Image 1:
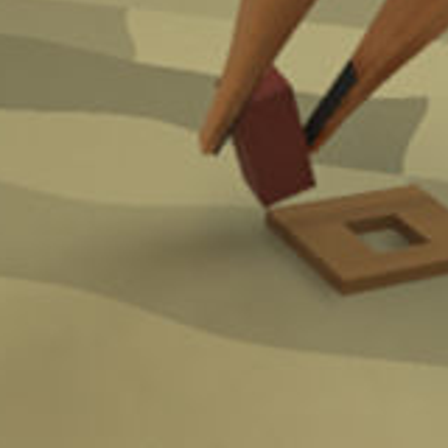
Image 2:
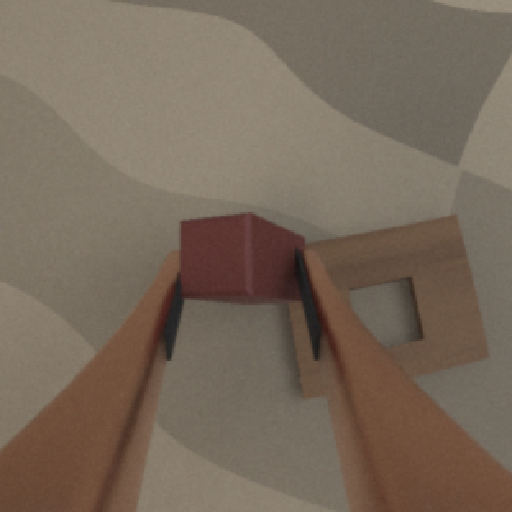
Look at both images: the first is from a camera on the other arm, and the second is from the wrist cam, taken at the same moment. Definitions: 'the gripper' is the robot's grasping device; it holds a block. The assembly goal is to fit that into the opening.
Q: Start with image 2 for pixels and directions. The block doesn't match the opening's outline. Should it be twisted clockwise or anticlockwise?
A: anticlockwise
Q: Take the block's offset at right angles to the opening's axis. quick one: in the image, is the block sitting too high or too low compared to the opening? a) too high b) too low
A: a
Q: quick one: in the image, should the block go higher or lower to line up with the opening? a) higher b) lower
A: b
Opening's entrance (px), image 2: [386, 314]
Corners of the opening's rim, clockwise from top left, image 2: [348, 288], [411, 275], [424, 339], [360, 353]
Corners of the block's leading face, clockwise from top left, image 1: [248, 182], [293, 163], [312, 188], [266, 208]
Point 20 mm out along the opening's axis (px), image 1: [398, 163]
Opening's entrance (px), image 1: [386, 232]
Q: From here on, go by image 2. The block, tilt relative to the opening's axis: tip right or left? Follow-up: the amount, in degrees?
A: 21° right
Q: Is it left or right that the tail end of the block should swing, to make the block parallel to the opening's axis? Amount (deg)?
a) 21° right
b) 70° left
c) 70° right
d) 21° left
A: a
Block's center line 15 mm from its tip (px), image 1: [267, 138]
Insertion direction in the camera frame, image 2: [0.07, 0.43, 0.90]
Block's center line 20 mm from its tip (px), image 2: [240, 263]
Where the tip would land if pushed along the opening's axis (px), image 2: [278, 279]
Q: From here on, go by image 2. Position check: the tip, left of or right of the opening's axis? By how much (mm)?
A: 27.2 mm left
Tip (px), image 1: [280, 185]
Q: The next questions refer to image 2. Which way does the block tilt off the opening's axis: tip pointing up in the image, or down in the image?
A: Up
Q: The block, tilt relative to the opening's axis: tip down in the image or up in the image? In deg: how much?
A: 4° up
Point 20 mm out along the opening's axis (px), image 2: [404, 305]
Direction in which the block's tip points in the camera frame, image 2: [0.43, 0.33, 0.84]
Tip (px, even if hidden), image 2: [277, 272]
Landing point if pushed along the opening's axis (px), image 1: [275, 223]
